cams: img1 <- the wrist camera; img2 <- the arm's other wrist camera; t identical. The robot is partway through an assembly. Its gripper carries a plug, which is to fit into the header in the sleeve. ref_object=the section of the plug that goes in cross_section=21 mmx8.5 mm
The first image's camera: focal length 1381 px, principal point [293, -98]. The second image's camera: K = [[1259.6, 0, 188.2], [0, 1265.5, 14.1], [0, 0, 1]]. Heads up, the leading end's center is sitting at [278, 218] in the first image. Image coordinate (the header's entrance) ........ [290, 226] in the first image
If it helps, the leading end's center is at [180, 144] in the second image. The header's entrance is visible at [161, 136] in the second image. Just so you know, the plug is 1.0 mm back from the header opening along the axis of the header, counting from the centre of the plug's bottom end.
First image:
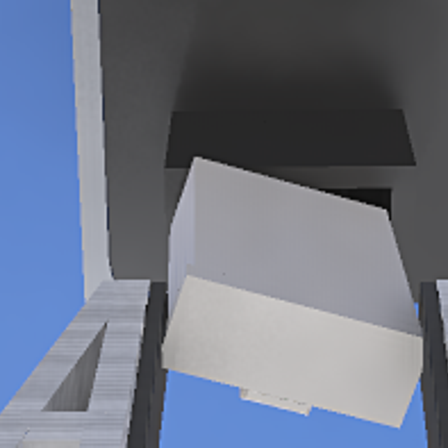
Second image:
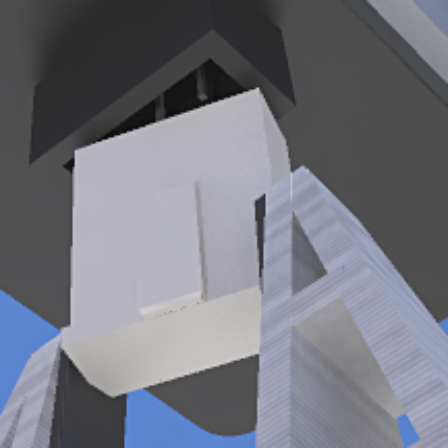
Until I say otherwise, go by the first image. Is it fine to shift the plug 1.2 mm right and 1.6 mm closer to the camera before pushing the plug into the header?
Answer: No. That move goes the wrong way. Swing the plug's tail end 2° left and 2° farther from the camera, pivoting on its leading end. Turn it 19° counterclockwise, as seen from its tail end. Move the plug 1.2 mm right and 1.6 mm farther from the camera. Then slide it straight in.

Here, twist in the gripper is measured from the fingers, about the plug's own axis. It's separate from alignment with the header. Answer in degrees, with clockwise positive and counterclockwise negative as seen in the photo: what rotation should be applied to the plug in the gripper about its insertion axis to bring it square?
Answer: -18°

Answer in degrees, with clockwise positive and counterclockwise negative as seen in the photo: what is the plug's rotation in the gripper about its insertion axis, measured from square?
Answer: +18°

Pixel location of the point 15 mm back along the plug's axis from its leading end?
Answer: [287, 291]

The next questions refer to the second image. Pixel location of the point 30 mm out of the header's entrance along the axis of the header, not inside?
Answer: [174, 357]

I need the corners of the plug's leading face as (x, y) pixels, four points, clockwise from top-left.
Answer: [74, 148], [258, 85], [285, 140], [107, 199]

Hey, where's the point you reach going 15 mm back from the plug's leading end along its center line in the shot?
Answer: [187, 251]

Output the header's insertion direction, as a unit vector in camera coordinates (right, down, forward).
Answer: [-0.06, -0.57, 0.82]

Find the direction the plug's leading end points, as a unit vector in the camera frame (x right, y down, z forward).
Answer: [-0.05, -0.61, 0.79]

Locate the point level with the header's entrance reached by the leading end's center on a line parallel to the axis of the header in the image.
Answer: [180, 138]

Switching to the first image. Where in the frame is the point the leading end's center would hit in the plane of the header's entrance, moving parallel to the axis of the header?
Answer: [278, 213]
